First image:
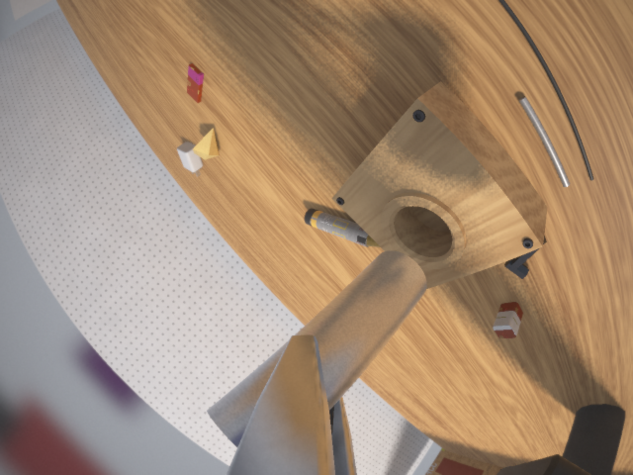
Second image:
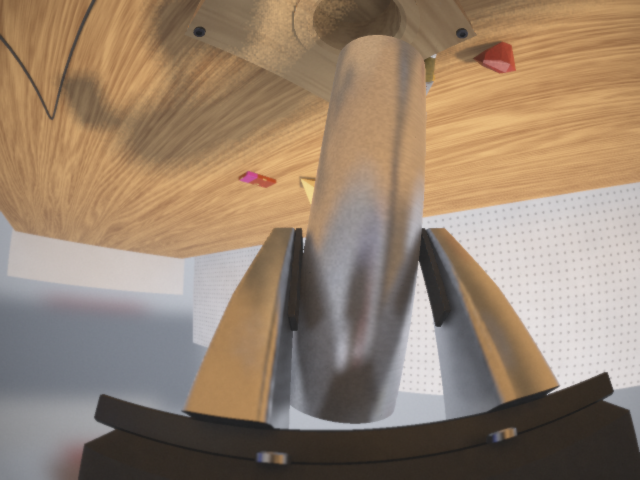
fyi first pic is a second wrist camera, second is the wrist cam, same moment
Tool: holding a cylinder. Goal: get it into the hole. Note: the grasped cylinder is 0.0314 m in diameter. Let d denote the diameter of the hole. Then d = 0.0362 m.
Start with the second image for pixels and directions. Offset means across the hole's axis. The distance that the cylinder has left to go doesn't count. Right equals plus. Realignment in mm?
-6.6 mm

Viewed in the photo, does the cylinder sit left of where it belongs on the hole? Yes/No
No

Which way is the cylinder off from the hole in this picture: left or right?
right

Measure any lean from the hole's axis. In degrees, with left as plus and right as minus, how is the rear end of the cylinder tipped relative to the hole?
+9°

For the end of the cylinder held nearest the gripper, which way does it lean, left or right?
left

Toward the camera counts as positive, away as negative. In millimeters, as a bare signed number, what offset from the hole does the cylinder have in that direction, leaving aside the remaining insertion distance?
-1.5

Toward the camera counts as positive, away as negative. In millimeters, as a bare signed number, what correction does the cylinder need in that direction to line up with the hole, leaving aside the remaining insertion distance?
1.5
